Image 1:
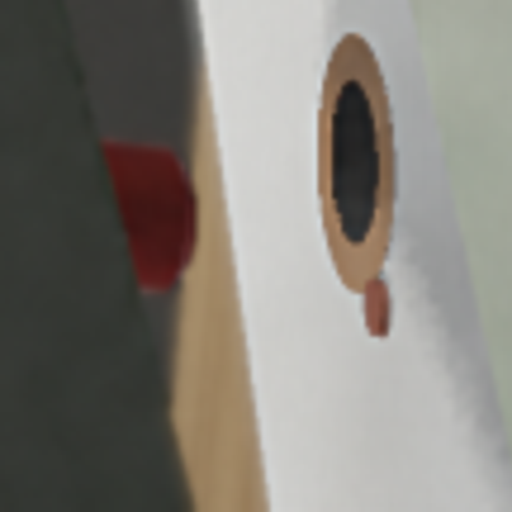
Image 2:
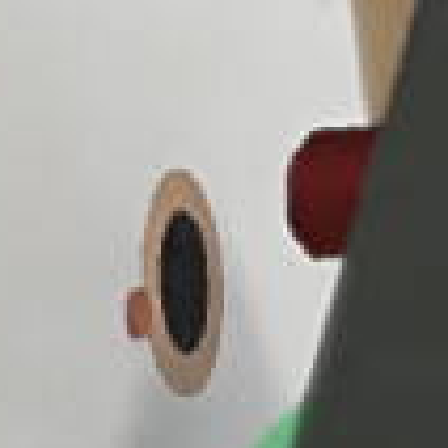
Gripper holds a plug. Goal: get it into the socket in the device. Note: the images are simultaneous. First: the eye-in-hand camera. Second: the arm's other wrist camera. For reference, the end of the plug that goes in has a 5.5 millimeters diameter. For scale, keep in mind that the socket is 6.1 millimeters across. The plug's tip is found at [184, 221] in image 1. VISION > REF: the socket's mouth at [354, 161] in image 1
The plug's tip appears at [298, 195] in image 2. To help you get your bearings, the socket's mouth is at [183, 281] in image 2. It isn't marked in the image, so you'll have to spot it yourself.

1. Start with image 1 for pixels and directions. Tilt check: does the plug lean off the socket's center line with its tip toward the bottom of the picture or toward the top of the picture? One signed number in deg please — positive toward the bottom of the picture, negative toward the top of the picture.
2
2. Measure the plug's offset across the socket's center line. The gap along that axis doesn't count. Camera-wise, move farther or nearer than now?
Nearer
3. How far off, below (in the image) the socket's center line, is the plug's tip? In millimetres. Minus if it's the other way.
2.7
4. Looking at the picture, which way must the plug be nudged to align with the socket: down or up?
Up
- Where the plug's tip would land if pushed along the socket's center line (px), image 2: [164, 218]
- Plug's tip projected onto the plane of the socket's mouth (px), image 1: [340, 233]
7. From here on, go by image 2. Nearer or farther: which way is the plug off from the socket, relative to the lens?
Nearer
